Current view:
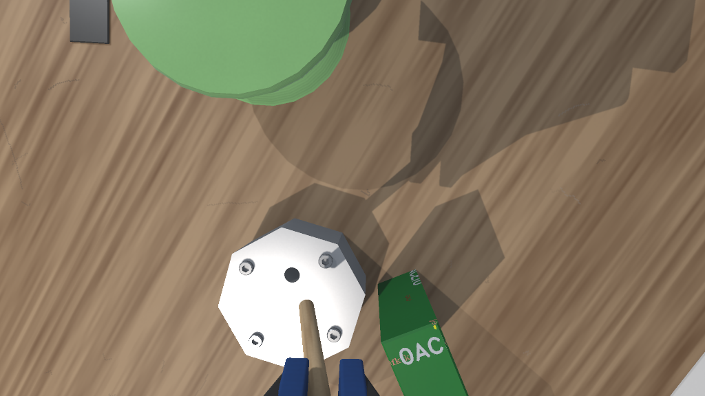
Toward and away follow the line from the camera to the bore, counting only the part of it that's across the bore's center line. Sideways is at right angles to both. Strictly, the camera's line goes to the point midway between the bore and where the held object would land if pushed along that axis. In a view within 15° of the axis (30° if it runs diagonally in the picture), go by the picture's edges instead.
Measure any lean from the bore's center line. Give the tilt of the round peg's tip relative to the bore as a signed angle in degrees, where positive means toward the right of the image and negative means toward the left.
-14°
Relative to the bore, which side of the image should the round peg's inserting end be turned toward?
Right
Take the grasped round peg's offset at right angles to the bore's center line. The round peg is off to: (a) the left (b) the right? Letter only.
b
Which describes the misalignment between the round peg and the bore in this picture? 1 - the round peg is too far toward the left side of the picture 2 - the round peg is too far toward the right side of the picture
2
